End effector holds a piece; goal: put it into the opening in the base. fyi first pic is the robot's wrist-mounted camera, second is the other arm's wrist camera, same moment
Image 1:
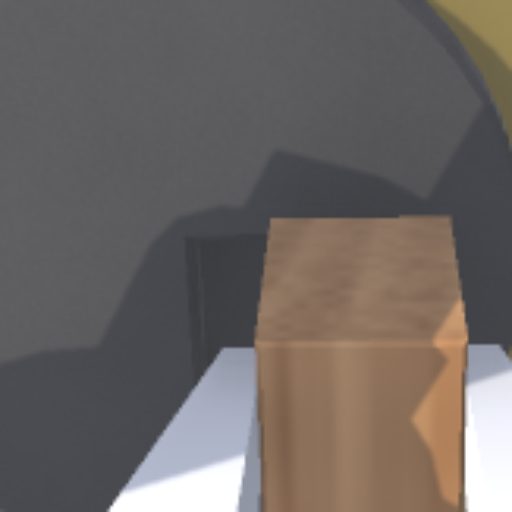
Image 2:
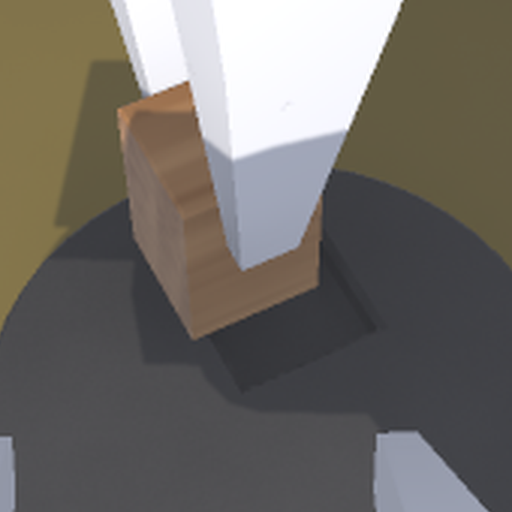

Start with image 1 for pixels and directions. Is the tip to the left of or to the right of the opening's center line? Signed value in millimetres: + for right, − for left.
9
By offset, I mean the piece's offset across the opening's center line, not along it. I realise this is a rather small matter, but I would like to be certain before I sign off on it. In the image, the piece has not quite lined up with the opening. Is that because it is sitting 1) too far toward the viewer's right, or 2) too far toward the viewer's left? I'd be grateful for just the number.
1
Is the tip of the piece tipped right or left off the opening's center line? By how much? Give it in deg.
0 deg
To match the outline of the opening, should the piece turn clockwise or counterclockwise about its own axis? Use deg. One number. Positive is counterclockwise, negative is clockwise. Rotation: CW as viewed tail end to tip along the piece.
0
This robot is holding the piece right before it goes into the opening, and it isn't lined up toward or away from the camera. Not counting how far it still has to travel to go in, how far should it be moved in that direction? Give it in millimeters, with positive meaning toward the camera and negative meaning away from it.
-6 mm
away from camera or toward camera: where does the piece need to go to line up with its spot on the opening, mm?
away from camera, 6 mm
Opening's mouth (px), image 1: x=291, y=327
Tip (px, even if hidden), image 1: x=361, y=296
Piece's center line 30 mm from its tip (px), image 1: x=362, y=412
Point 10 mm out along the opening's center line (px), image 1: x=288, y=363
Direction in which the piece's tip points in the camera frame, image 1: [-0.01, -0.44, 0.90]
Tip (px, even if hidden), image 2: x=224, y=263
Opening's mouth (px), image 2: x=277, y=298
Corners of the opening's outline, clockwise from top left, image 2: x=180, y=271, x=308, y=217, x=378, y=325, x=245, y=384
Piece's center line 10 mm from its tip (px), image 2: x=223, y=229
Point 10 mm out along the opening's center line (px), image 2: x=278, y=264
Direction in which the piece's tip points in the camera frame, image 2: [0.03, 0.49, 0.87]
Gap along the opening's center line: 1 mm
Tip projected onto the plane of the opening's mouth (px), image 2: x=224, y=268
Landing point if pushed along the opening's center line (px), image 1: x=361, y=291
